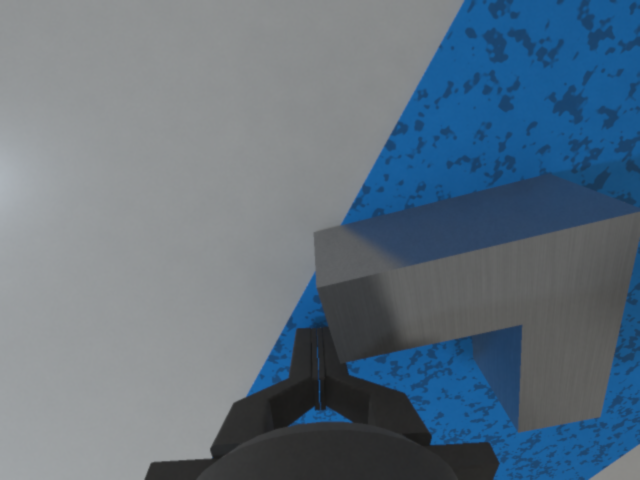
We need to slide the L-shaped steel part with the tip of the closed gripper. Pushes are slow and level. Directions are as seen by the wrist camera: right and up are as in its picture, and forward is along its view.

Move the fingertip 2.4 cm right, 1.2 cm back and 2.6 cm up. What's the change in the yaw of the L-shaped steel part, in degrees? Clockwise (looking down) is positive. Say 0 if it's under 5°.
16

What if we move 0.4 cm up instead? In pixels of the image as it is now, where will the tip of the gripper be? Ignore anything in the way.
(317, 333)

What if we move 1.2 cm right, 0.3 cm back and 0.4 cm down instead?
(349, 355)

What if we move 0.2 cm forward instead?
(317, 341)
